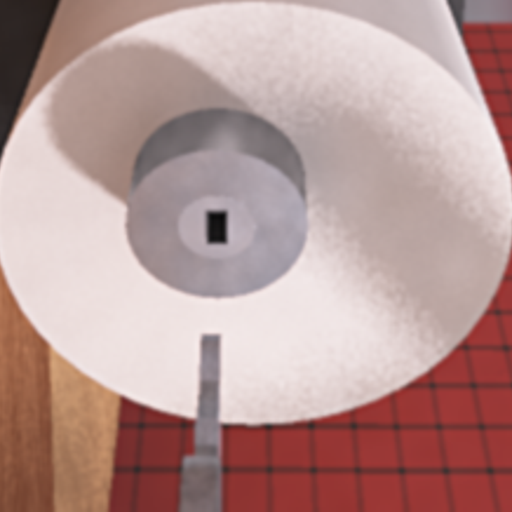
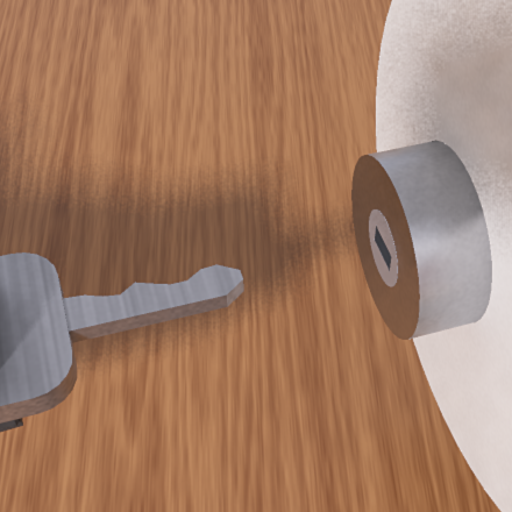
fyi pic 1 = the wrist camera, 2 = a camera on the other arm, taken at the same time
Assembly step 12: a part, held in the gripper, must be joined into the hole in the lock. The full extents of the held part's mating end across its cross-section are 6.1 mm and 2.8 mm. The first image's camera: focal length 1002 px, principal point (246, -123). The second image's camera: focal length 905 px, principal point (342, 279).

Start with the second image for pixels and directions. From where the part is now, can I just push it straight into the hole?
Yes. It's lined up and straight, so push it straight in.
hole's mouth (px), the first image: (216, 227)
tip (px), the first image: (211, 338)
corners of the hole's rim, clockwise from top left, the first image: (205, 209), (227, 209), (227, 244), (206, 244)
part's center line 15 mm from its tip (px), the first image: (207, 436)
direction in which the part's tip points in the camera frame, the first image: [0.00, -0.36, 0.93]
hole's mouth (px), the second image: (383, 248)
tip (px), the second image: (241, 280)
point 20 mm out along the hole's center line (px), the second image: (255, 277)
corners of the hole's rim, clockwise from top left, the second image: (376, 224), (391, 256), (389, 271), (374, 239)
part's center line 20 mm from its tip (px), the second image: (103, 311)
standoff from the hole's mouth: 22.0 mm
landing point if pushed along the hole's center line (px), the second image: (383, 248)
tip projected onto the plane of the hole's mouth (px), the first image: (216, 227)
